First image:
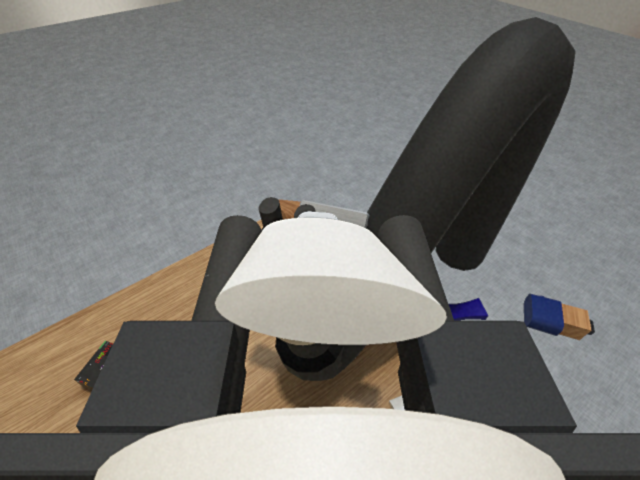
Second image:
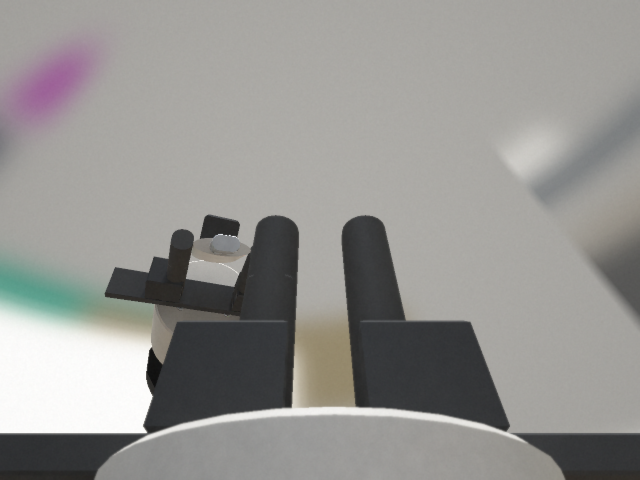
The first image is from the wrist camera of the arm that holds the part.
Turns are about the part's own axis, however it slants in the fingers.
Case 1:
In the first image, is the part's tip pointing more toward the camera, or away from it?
Away
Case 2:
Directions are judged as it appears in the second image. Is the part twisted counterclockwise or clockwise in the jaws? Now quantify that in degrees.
Counterclockwise, 4°
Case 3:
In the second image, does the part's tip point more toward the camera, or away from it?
Toward
